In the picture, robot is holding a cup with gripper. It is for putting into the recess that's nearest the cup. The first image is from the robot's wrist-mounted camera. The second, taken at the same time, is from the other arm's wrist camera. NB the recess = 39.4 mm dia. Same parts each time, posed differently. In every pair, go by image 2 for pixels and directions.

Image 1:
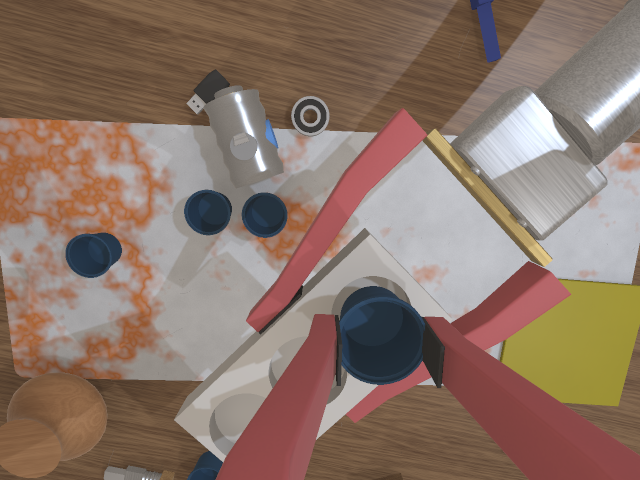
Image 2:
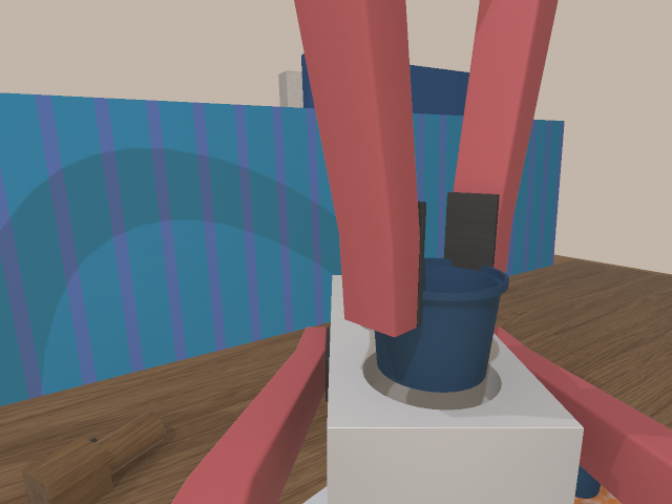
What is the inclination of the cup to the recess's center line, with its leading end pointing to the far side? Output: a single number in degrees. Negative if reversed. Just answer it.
0.0
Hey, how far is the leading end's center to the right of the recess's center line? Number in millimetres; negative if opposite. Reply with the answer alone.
0.0
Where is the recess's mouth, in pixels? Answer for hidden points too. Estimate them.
(429, 371)
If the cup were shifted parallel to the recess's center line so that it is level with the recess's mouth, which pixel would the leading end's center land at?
(429, 371)
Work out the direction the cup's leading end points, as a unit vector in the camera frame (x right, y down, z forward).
[0.00, 0.98, 0.20]
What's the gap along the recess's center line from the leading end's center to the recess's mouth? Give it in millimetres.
2.3 mm

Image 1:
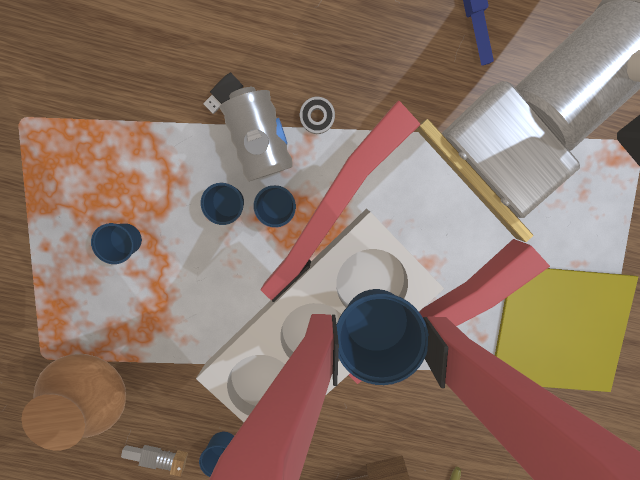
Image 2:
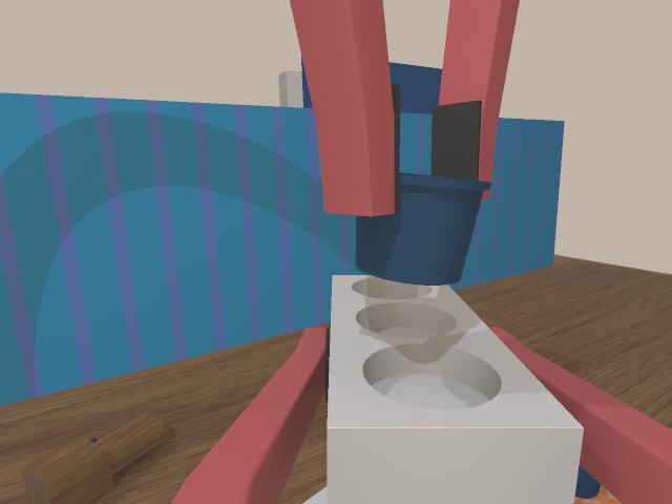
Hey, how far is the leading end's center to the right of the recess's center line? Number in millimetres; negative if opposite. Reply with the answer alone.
-7.7
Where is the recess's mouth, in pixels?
(429, 371)
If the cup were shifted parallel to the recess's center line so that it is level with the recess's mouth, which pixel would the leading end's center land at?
(404, 359)
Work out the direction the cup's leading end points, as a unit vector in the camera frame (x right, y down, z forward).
[-0.09, 0.97, 0.21]
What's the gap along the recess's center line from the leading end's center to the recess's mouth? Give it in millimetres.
28.8 mm

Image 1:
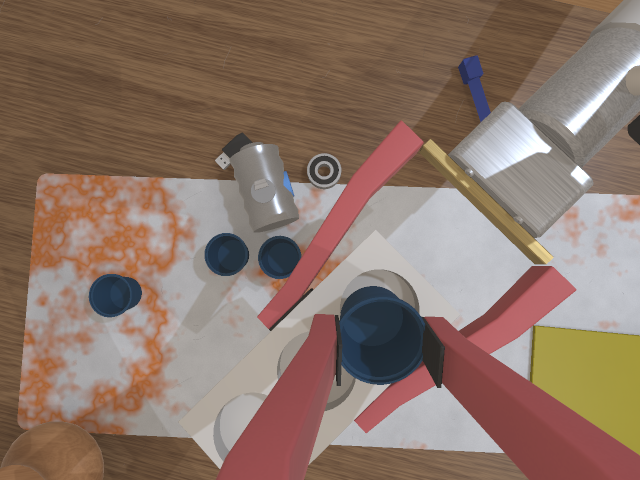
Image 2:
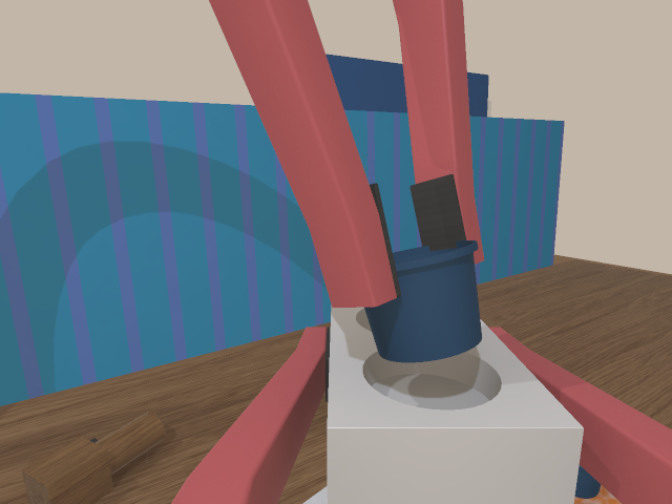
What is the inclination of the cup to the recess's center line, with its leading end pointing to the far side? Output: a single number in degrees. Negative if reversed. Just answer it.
-5.7
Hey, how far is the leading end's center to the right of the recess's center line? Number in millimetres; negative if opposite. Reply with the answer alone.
-0.6
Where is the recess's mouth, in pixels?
(429, 371)
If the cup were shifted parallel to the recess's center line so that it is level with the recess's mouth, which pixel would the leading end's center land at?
(428, 363)
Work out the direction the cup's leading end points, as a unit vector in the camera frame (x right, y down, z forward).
[0.21, 0.98, 0.05]
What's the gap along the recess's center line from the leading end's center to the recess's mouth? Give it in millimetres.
6.5 mm

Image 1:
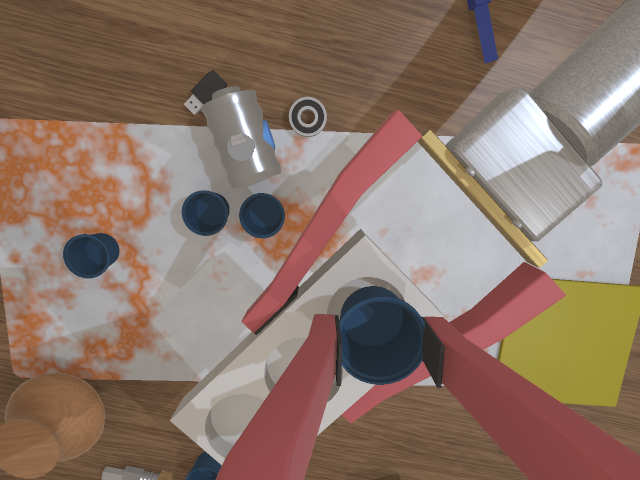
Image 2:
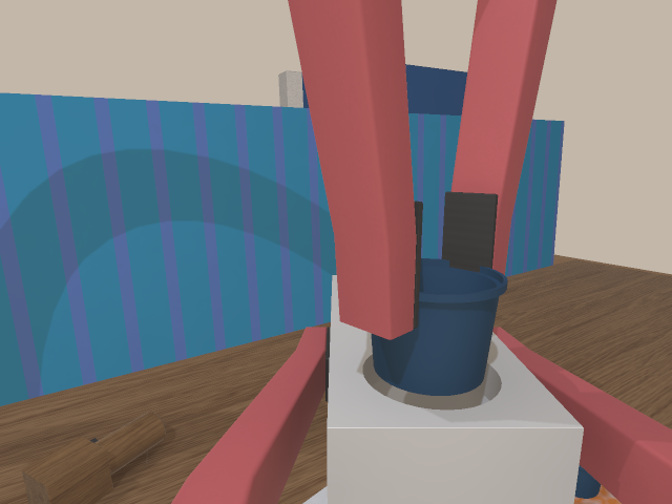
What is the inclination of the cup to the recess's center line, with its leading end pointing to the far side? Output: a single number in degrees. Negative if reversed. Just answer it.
0.0
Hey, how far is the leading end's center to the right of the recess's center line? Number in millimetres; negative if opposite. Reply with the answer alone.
-0.7
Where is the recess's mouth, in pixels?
(429, 371)
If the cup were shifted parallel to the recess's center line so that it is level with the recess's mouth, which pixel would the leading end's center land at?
(427, 374)
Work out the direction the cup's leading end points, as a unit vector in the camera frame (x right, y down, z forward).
[0.00, 0.98, 0.20]
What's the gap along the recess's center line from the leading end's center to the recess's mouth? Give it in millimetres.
2.5 mm

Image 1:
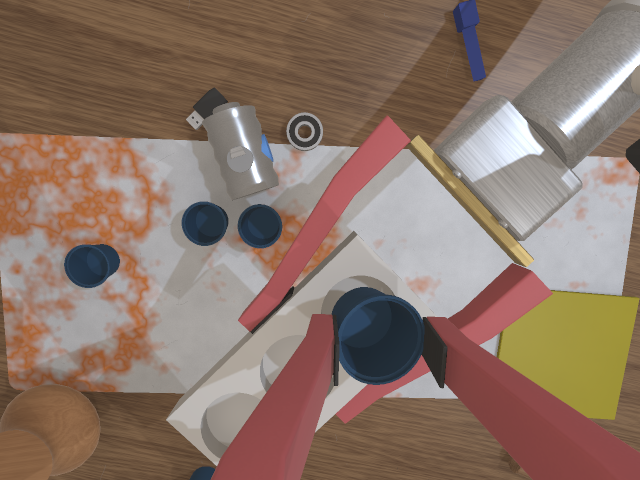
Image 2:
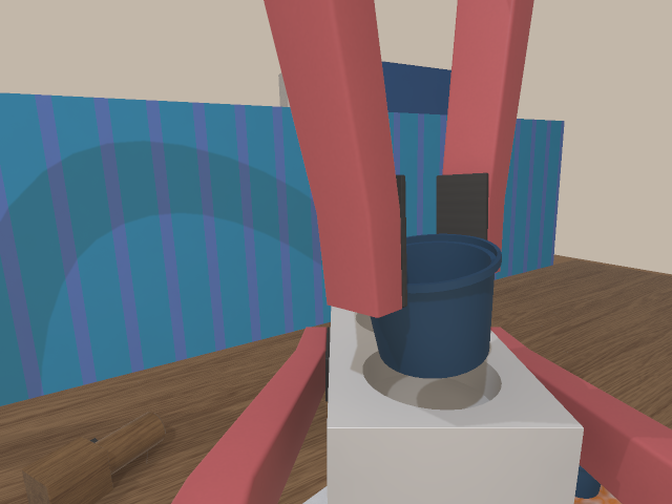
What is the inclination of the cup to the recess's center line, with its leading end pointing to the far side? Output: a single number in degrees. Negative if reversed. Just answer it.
+8.3
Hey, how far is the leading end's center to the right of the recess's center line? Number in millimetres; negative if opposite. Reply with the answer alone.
+0.4
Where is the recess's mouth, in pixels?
(429, 371)
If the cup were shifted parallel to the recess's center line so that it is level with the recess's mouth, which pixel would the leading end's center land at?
(431, 372)
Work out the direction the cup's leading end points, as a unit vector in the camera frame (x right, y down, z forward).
[0.15, 0.94, 0.31]
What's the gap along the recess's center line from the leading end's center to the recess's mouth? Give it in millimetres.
8.3 mm
